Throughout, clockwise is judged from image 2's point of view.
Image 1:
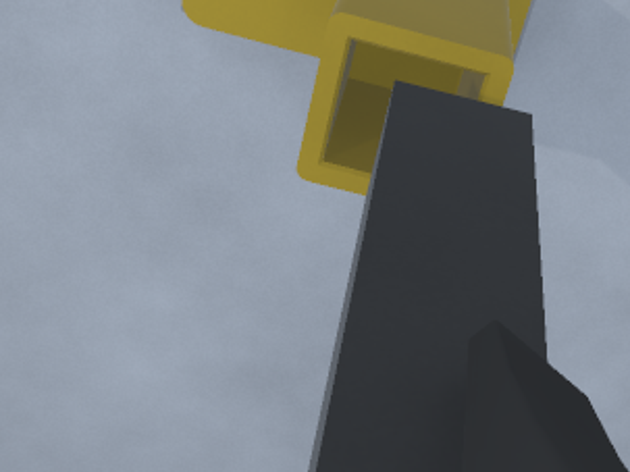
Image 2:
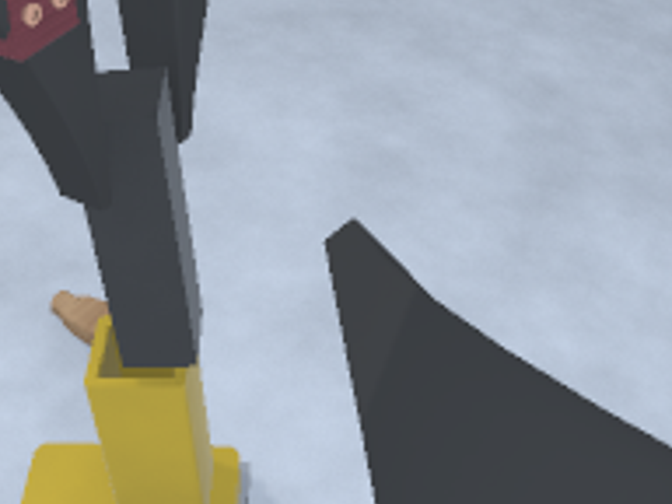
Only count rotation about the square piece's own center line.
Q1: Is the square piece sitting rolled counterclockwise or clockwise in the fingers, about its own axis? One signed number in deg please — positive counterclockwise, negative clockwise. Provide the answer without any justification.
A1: +30
